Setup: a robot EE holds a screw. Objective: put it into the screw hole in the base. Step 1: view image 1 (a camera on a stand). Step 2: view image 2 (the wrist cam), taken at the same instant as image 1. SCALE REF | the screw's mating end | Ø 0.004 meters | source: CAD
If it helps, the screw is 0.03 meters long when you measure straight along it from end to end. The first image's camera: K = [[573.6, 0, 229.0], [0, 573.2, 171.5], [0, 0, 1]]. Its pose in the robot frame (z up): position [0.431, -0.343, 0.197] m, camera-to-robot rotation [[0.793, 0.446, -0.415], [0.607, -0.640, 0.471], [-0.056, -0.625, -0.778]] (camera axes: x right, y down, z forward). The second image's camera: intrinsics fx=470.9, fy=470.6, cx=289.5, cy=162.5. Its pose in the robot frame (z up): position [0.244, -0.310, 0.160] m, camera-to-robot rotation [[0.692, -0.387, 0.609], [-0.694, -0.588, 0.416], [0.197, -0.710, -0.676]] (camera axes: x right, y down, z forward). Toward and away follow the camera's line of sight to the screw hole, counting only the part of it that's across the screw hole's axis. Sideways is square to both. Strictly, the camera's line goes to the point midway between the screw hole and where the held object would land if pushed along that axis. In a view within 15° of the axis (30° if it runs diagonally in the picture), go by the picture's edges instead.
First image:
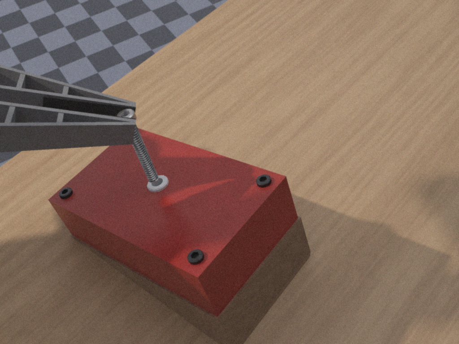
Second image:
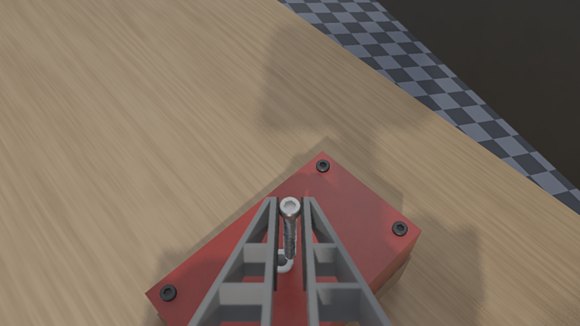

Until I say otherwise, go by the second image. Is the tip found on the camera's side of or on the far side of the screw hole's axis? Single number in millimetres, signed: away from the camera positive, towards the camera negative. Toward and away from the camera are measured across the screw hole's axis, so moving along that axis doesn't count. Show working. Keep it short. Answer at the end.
The second image: tip at (289, 254), screw hole at (281, 260)
The first image: tip at (153, 179), screw hole at (157, 182)
Let g be the gap along the axis, d the offset away from the second image's camera, and s the offset to the right in the second image
s ≈ 2.9 mm
In the second image it looks 1.6 mm out along the axis: 0.4 g + 0.92 d - 0.02 s = 1.6
In the first image it looks 1.4 mm out along the axis: 0.79 g - 0.15 d - 0.59 s = 1.4
Solving: g = 4.0 mm, d = 0.1 mm
Answer: 0.1
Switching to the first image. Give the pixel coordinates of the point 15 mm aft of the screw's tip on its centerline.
(139, 147)
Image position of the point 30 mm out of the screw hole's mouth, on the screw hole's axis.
(125, 118)
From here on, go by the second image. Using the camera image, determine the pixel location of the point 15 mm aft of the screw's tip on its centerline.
(289, 231)
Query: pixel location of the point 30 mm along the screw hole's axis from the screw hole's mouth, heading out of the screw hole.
(279, 215)
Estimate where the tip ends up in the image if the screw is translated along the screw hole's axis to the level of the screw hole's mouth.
(289, 259)
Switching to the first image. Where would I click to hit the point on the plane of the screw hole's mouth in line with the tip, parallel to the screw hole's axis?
(157, 187)
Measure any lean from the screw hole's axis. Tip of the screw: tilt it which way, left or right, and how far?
2° to the right
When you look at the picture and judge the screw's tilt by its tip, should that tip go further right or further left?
The tip should go further right.
